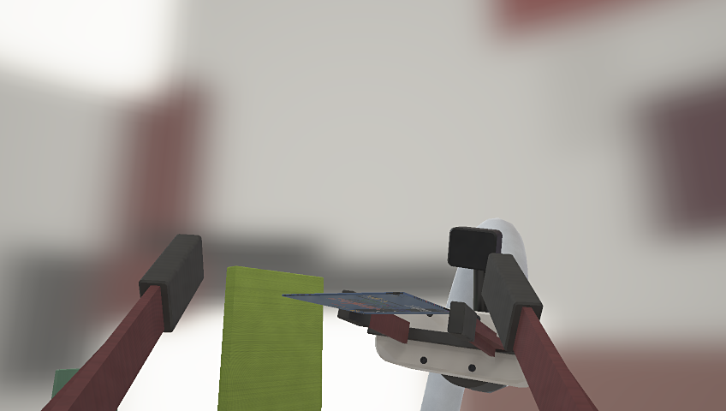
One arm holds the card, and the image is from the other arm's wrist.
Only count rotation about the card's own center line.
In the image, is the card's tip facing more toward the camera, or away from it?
Toward
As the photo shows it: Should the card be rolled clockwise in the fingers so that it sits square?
Yes
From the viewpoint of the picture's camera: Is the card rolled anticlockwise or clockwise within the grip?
Anticlockwise
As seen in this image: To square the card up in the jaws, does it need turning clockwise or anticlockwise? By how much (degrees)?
Clockwise, 6 deg
